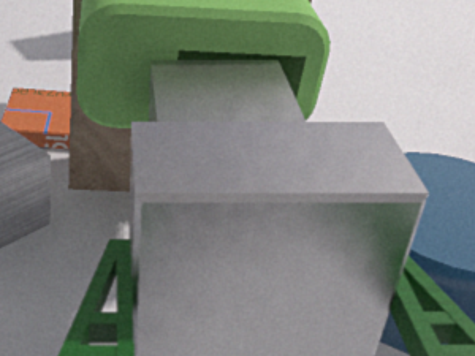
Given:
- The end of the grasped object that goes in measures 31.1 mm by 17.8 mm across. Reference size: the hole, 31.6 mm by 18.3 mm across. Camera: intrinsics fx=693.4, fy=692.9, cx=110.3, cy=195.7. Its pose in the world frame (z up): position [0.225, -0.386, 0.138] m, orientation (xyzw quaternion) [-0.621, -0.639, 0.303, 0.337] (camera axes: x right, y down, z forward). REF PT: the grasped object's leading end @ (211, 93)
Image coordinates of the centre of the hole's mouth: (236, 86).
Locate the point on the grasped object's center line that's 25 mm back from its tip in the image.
(224, 145)
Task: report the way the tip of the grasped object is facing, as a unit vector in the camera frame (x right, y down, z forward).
[0.00, -0.59, 0.81]
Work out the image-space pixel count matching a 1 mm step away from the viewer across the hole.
3.5
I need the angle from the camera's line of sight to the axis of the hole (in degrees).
29 deg
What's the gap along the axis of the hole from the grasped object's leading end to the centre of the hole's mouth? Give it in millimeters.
1.5 mm
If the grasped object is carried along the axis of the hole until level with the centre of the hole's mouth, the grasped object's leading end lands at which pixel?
(210, 90)
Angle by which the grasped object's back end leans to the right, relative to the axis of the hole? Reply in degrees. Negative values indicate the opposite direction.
0
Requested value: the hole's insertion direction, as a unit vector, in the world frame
[-1.00, 0.00, 0.00]
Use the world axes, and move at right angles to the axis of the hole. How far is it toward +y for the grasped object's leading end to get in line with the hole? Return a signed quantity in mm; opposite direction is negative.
+6.4
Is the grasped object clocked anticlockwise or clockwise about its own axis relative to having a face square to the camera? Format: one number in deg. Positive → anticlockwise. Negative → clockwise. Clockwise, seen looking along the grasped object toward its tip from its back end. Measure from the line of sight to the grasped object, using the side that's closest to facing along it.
-17
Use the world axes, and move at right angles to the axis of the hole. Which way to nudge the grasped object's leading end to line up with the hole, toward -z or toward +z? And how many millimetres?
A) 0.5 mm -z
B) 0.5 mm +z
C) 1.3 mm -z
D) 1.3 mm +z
D
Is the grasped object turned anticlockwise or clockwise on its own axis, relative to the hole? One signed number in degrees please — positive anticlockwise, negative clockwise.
+3
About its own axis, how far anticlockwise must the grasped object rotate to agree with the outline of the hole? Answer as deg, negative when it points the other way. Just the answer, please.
-3
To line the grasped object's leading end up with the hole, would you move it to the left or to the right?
Right
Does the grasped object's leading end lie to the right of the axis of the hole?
No
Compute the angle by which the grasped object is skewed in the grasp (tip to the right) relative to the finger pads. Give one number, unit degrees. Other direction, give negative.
0
